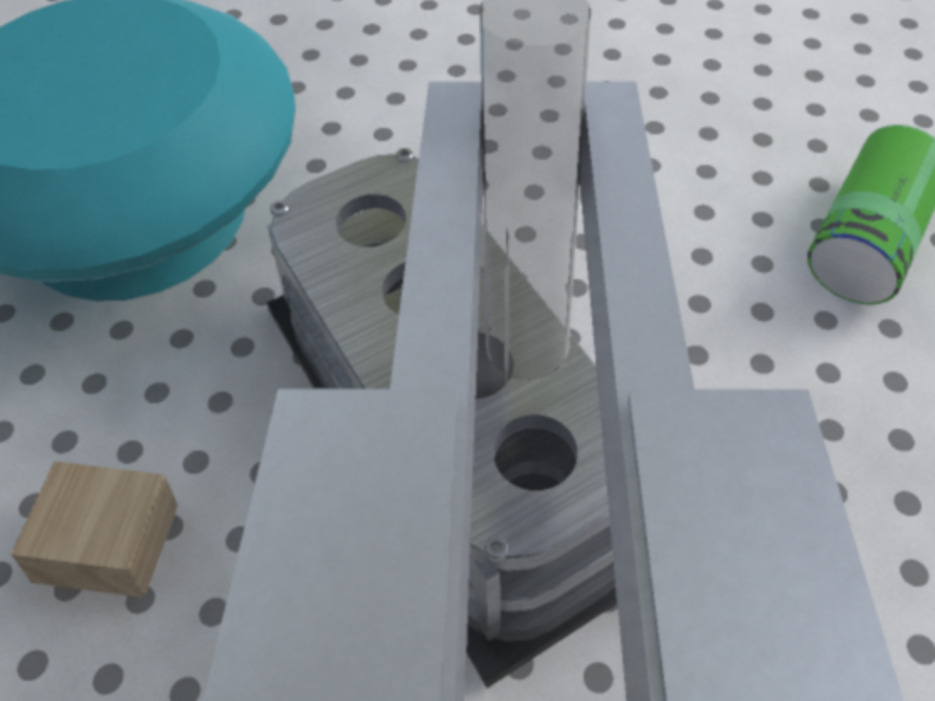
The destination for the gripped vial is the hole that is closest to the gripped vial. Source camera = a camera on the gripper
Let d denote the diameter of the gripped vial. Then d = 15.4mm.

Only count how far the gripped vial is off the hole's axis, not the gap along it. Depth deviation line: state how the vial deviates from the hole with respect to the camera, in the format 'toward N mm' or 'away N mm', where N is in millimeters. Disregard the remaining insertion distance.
away 3.1 mm
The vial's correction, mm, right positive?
2.1 mm
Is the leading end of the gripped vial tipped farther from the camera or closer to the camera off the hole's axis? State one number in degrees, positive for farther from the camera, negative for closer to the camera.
-1.1
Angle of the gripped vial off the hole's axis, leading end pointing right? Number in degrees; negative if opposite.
-0.2
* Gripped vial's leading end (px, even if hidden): (527, 347)
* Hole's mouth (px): (535, 451)
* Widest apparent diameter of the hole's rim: 85 px
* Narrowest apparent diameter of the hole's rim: 76 px
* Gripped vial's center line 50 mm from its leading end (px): (531, 155)
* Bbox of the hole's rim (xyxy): [493, 414, 577, 490]
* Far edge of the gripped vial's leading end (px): (528, 318)
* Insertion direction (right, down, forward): [0.00, 0.71, 0.70]
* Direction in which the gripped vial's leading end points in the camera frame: [0.00, 0.72, 0.69]
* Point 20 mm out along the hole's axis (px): (537, 398)
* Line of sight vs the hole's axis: 29.7°
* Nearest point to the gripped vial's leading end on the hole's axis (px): (538, 362)
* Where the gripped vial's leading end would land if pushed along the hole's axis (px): (525, 437)
